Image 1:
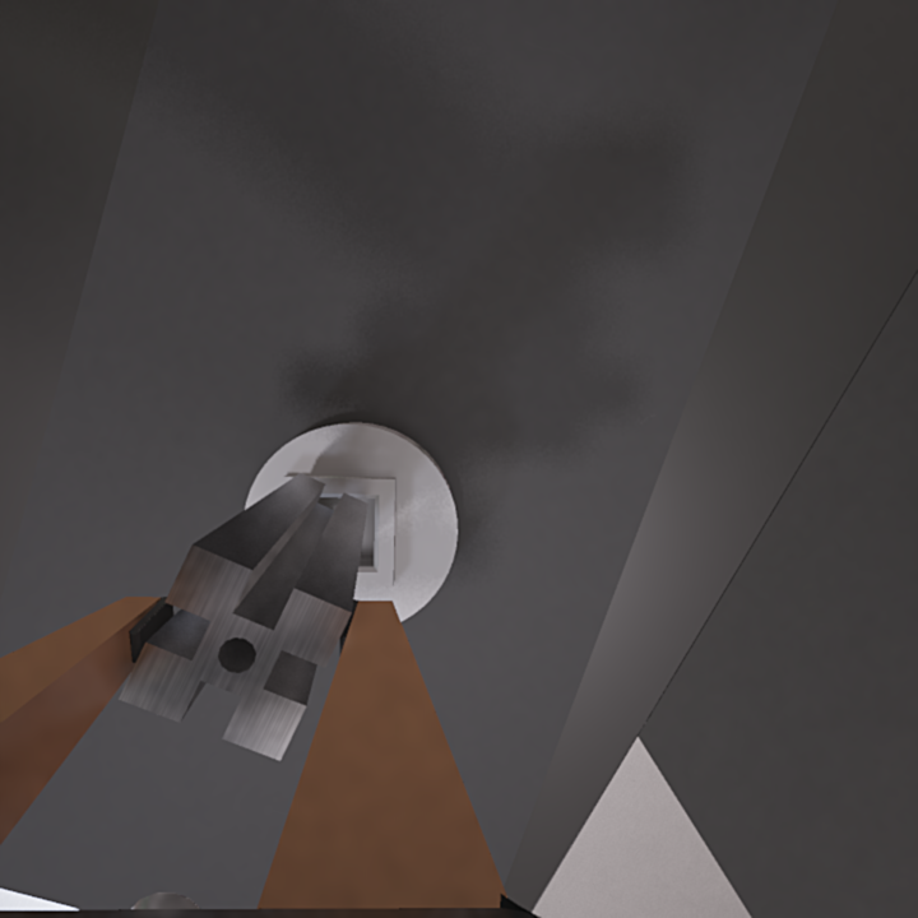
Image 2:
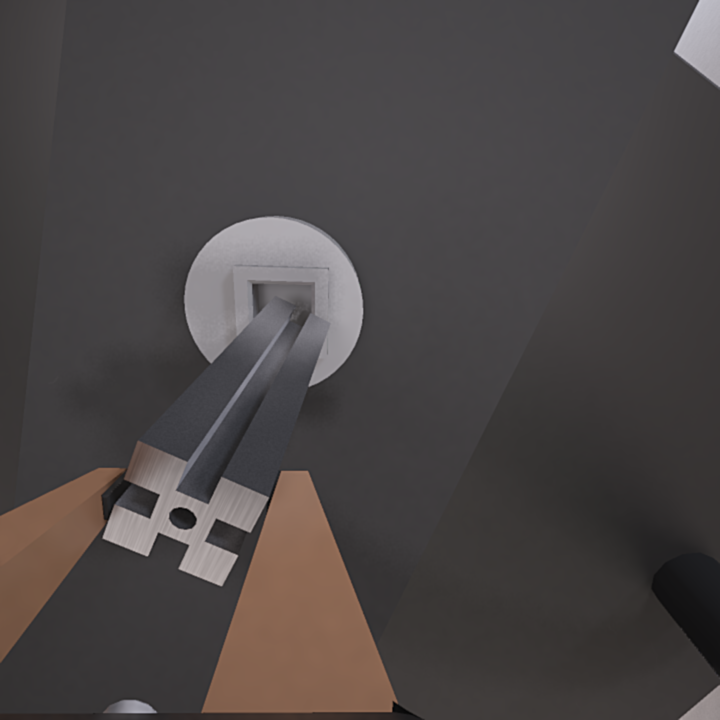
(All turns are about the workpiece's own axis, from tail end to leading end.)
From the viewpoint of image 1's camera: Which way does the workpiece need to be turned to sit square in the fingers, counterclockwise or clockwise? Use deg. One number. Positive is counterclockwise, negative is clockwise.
+24
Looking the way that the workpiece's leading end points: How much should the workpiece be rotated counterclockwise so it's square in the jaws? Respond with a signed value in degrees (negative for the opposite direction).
+24
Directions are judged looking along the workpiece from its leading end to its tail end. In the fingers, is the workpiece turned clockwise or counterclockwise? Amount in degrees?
24 degrees counterclockwise
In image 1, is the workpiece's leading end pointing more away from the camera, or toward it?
away
